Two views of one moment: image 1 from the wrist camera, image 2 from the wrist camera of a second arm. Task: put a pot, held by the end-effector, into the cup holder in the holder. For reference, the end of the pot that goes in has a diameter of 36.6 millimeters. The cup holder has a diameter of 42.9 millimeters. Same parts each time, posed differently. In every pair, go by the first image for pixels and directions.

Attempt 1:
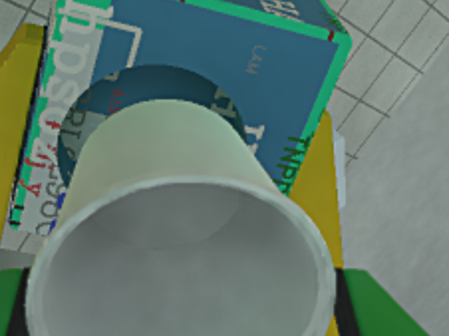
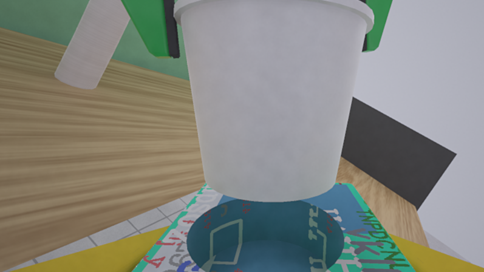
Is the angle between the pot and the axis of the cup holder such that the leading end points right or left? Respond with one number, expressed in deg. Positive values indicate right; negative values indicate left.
0.1

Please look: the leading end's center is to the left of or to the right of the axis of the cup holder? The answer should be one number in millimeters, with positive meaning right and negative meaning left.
1.5

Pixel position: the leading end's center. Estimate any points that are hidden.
(163, 179)

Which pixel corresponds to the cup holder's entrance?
(152, 153)

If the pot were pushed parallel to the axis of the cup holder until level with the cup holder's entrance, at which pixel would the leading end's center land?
(158, 145)

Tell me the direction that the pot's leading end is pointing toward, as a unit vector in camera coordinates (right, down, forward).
[-0.10, -0.55, 0.83]

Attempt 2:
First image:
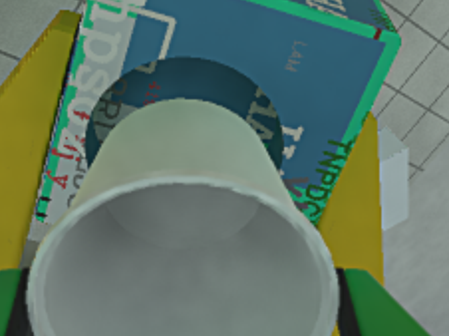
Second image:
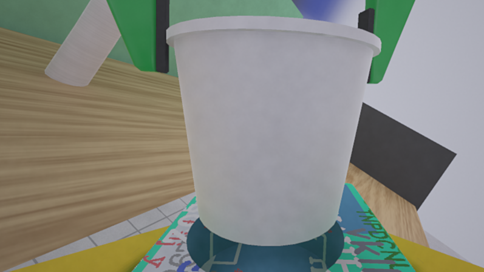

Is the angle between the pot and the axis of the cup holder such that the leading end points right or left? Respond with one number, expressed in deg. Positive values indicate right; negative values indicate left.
-0.4

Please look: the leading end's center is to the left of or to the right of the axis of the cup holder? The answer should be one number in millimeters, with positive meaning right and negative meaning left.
-0.2

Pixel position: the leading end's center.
(182, 179)

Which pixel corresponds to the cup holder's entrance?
(184, 150)

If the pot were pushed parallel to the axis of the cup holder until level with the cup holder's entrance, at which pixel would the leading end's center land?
(183, 160)

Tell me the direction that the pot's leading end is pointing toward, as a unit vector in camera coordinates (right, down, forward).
[0.00, -0.55, 0.83]

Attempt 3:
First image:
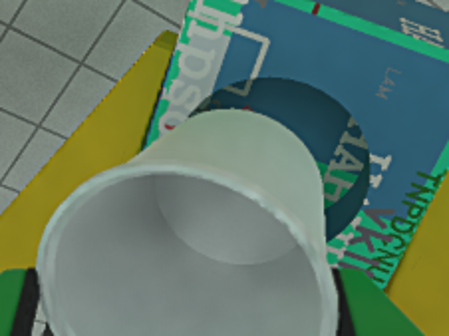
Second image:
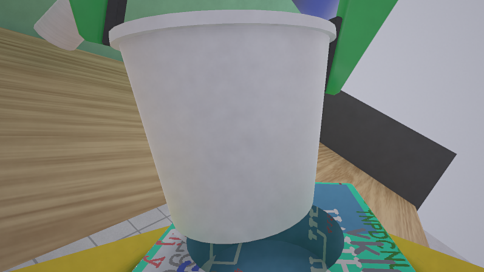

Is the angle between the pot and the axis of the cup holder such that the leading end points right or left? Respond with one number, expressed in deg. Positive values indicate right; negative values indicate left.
5.9

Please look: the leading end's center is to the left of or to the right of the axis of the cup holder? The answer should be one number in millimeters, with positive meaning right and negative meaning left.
-6.3

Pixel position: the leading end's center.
(235, 191)

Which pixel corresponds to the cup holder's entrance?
(269, 171)

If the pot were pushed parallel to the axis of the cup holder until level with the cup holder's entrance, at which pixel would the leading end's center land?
(240, 172)

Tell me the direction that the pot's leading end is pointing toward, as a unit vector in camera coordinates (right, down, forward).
[0.27, -0.48, 0.84]

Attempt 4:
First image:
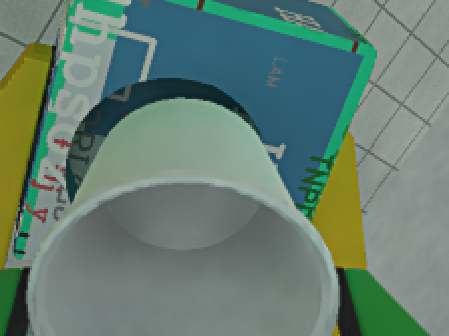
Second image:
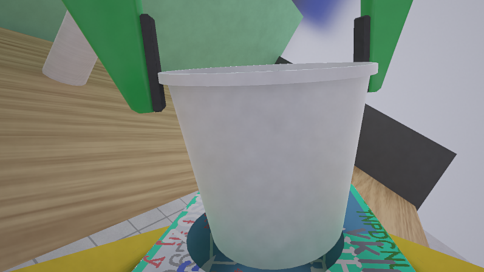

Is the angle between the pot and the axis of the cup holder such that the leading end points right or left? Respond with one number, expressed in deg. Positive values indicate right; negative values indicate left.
7.1

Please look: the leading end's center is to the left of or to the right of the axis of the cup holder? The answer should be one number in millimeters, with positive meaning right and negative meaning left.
3.1

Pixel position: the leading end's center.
(182, 179)

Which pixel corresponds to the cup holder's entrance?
(166, 175)

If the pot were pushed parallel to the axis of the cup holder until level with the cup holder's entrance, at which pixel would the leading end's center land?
(181, 173)

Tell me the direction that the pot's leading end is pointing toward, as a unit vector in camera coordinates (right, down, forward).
[0.00, -0.55, 0.83]
